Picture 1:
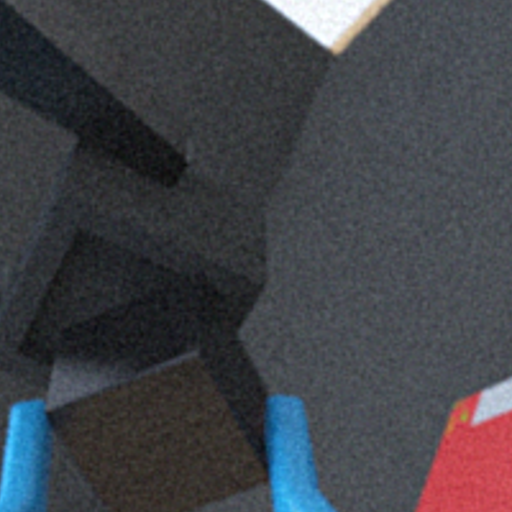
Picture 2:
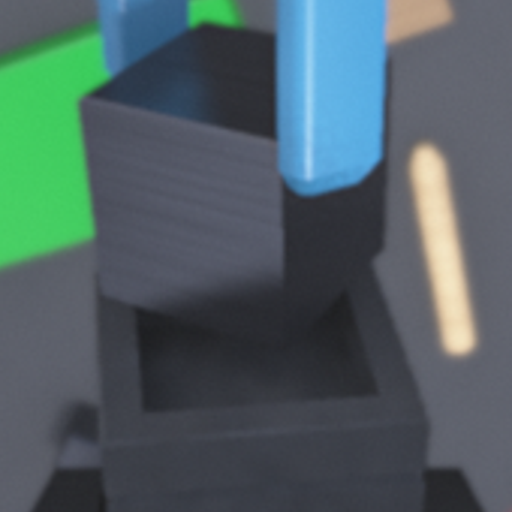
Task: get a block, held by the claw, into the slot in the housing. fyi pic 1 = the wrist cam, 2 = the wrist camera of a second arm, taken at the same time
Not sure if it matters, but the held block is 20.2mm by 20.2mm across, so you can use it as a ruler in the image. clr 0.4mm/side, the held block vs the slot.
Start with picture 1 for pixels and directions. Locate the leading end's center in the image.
(167, 360)

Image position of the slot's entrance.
(119, 324)

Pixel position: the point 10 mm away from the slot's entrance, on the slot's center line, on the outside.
(112, 365)

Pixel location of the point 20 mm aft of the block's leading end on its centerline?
(160, 447)

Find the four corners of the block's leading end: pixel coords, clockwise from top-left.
(62, 328), (202, 268), (269, 390), (135, 444)

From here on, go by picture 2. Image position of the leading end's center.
(246, 274)

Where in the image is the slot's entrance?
(249, 337)

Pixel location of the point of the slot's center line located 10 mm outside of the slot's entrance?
(248, 244)

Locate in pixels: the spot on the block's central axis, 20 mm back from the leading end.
(237, 77)

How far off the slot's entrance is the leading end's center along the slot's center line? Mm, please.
2.4 mm

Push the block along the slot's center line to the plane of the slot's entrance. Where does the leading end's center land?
(246, 295)

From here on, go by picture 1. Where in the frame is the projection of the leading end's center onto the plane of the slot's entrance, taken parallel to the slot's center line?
(168, 350)

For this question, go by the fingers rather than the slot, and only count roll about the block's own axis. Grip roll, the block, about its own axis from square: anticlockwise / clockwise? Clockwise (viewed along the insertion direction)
Anticlockwise

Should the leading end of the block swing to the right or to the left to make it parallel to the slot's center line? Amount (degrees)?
Right, 1°

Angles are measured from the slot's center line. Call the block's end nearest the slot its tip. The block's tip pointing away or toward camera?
away

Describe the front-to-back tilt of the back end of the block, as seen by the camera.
Leaning toward the camera

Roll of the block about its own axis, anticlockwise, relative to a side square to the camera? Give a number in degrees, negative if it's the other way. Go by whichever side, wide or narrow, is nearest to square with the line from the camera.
31

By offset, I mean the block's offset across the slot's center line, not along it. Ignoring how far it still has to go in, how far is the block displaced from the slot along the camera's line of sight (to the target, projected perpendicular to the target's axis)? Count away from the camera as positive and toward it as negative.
+2.9 mm

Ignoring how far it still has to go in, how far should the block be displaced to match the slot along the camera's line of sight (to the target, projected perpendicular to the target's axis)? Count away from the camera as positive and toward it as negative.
-2.9 mm

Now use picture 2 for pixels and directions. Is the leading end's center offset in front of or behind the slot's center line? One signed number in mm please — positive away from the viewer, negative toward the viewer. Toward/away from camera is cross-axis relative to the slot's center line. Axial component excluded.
7.4

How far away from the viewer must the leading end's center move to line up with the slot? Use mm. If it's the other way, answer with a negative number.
-7.4
